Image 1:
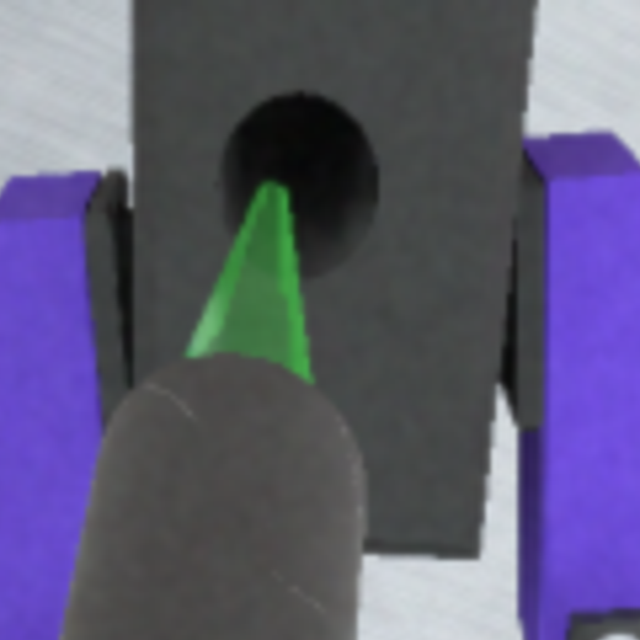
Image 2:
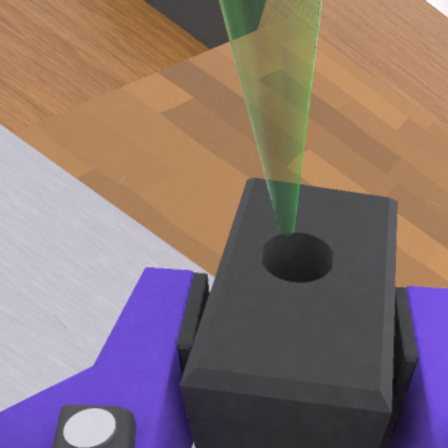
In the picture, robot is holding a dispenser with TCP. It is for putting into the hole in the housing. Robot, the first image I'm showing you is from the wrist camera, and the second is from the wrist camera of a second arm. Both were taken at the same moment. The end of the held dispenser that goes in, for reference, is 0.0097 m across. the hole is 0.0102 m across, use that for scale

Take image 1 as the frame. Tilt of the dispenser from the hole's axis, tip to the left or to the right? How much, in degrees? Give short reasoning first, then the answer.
Tip at [271, 200]
30 mm back along its center line: [236, 453]
If it were straight, that would be at [266, 351]
The difference has a component of 31.1 px to the left
At about 18.99 px/mm, that's 31.1 / 18.99 = 1.6 mm
Its back end leans asin(1.6 / 30) = 3° that way, so its tip points to the right
Answer: 3° right
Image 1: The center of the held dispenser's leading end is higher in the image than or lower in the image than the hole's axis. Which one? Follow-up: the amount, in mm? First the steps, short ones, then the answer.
Tip at [271, 200], hole at [298, 188]
Gap along the axis ≈ 4.0 mm
Pushed straight in, it lands at [272, 184]
Its miss has a component of 4.0 px toward the top of the picture
Scale that way ≈ 18.59 px/mm
Offset = 4.0 / 18.59 = 0.2 mm
Answer: 0.2 mm higher
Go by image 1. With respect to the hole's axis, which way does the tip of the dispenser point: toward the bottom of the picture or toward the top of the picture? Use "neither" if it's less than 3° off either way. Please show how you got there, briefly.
Tip at [271, 200]
30 mm back along its center line: [236, 453]
If it were straight, that would be at [266, 351]
The difference has a component of 105.5 px toward the bottom of the picture
At about 20.77 px/mm, that's 105.5 / 20.77 = 5.1 mm
Its back end leans asin(5.1 / 30) = 10° that way, so its tip points toward the top of the picture
Answer: up
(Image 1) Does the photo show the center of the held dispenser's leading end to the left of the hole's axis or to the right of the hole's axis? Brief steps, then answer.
Tip at [271, 200], hole at [298, 188]
Gap along the axis ≈ 4.0 mm
Pushed straight in, it lands at [272, 184]
Its miss has a component of 26.1 px to the left
Scale that way ≈ 15.99 px/mm
Offset = 26.1 / 15.99 = 1.6 mm
Answer: left
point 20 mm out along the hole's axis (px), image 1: [298, 279]
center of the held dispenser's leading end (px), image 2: [286, 230]
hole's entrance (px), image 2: [297, 256]
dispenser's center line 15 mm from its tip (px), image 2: [279, 131]
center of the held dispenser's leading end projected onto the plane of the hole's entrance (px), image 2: [286, 254]
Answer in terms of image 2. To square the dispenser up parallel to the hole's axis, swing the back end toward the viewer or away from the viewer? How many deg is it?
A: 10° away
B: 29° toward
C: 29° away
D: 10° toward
A
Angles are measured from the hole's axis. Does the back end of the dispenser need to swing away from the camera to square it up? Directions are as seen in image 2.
Yes
